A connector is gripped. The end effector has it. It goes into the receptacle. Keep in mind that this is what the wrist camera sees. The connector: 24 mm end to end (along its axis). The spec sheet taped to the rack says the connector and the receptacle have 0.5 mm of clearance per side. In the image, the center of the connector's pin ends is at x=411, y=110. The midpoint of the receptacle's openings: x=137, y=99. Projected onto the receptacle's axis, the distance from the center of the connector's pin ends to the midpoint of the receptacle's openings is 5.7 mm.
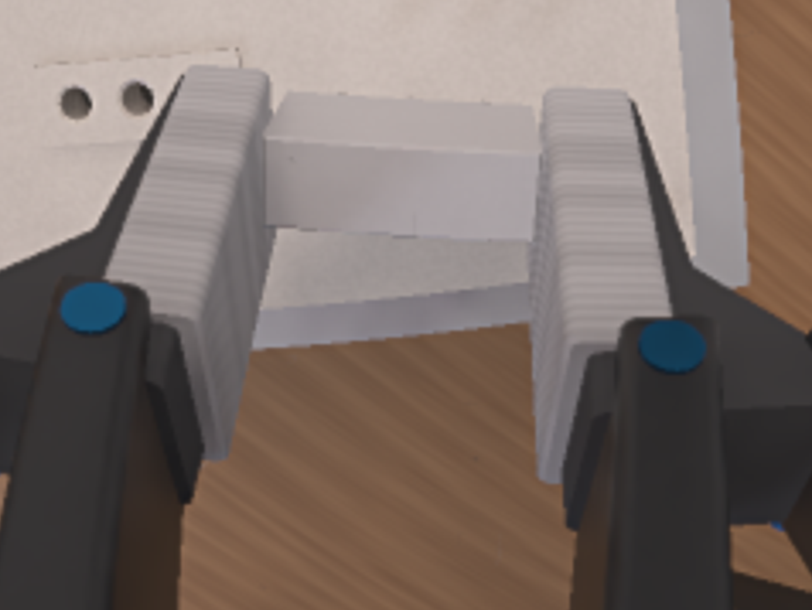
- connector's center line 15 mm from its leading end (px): x=405, y=156
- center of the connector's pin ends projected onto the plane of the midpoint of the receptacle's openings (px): x=410, y=103
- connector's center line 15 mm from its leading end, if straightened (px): x=414, y=133

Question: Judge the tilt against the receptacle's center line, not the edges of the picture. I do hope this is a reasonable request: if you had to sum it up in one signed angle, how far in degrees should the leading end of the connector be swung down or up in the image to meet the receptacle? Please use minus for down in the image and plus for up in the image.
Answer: -9°

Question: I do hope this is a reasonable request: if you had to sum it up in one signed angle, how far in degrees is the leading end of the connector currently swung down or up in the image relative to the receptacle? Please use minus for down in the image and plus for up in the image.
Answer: +9°

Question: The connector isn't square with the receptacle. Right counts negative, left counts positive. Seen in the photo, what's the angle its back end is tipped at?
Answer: 4°

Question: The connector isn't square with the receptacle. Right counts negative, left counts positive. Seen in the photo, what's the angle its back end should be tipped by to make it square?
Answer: -4°

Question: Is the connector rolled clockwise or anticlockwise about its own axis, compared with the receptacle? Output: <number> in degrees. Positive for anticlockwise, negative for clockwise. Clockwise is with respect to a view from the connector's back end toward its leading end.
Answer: -9

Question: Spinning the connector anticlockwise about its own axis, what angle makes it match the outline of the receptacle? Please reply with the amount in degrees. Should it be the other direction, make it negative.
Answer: 9

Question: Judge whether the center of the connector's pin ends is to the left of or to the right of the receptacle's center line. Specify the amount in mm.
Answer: right, 33 mm
